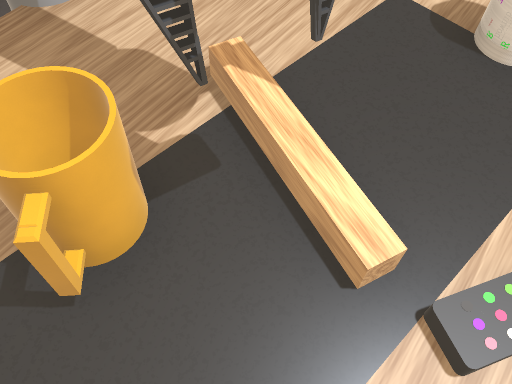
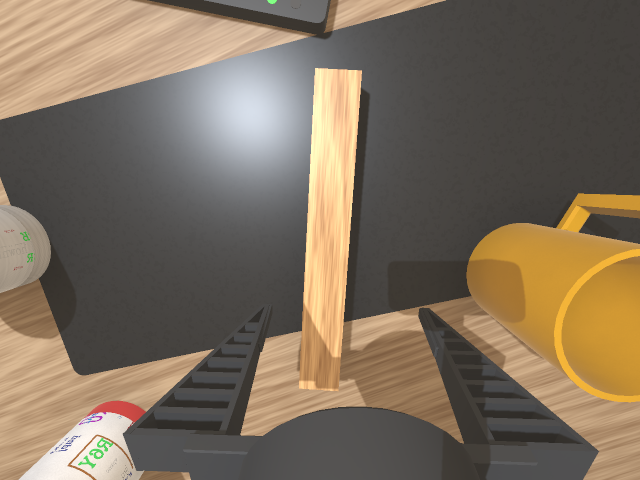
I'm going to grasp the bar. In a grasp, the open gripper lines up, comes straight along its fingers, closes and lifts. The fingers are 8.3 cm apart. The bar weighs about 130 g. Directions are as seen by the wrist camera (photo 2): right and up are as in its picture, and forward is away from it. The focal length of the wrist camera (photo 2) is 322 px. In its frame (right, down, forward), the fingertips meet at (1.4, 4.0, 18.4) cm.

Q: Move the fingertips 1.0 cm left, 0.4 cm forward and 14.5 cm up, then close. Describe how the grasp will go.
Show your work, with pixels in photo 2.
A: Open fingertips: (256, 58) and (399, 58)
Their height above the table: 5.3 cm
Way in: clear.
Between the pads: nothing. They close 8.1 cm to the side of it.
Answer: The fingers miss it, and close on air.

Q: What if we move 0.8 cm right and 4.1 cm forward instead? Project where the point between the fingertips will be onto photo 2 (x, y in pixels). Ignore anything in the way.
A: (352, 297)

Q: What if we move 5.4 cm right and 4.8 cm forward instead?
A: (415, 295)

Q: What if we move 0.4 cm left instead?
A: (338, 310)

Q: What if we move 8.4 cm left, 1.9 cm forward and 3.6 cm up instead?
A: (209, 245)

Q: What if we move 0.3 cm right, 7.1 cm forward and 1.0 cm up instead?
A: (341, 277)

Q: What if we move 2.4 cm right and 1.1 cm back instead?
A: (391, 314)

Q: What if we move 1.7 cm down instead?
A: (345, 339)

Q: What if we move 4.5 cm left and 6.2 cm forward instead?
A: (280, 292)
